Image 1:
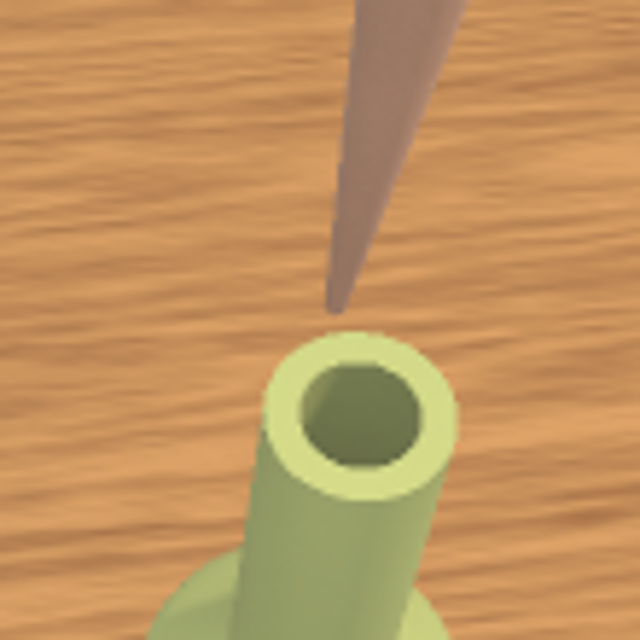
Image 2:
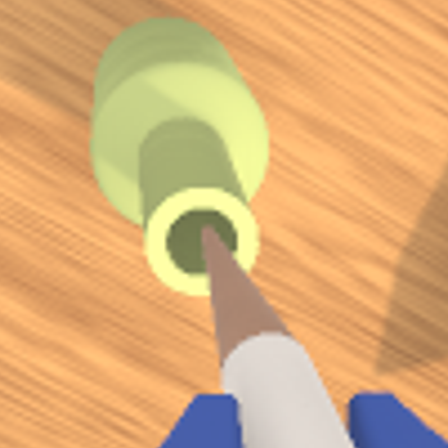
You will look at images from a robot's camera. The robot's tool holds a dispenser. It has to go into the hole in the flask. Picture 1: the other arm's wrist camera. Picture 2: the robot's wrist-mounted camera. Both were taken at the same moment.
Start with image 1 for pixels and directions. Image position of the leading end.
x=334, y=306
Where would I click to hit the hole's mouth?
x=360, y=414
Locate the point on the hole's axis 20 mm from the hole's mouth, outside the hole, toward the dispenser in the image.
x=386, y=297
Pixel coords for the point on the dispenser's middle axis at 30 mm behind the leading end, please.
x=388, y=91
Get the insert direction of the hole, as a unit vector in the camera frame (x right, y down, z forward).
[-0.06, 0.48, 0.87]
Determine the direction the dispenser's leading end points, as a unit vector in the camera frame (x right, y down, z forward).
[-0.10, 0.51, 0.85]
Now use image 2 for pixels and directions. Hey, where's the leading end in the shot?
x=207, y=232
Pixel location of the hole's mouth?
x=202, y=242
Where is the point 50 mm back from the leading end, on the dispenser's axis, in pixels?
x=265, y=372
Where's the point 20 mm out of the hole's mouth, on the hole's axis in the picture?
x=212, y=286
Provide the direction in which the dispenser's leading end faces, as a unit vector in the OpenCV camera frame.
[-0.10, -0.27, 0.96]
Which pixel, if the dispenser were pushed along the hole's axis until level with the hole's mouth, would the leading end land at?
x=201, y=209
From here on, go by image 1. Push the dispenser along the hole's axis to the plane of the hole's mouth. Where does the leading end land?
x=322, y=375
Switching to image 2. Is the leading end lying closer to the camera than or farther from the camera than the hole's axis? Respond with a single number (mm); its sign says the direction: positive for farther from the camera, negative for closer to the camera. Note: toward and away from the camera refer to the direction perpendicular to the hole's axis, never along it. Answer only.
-5.4
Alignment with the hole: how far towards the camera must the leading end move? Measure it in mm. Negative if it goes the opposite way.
-5.4
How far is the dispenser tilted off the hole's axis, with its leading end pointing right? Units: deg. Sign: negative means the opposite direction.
-3
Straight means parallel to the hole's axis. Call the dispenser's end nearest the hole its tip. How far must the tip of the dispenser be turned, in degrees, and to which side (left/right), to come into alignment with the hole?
3 degrees, right
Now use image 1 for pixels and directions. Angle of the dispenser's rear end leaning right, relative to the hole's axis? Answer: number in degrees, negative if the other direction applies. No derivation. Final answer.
2
